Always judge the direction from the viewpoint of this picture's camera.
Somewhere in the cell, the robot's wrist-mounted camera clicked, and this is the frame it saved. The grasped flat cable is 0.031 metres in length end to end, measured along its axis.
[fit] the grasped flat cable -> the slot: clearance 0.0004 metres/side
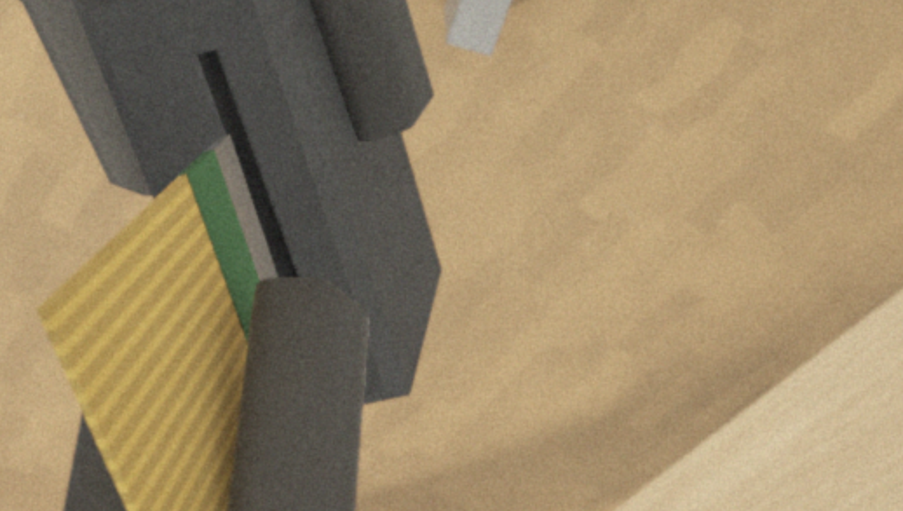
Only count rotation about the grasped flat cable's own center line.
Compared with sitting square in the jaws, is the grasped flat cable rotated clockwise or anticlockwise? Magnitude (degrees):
11° anticlockwise
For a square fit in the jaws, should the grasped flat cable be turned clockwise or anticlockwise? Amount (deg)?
11° clockwise
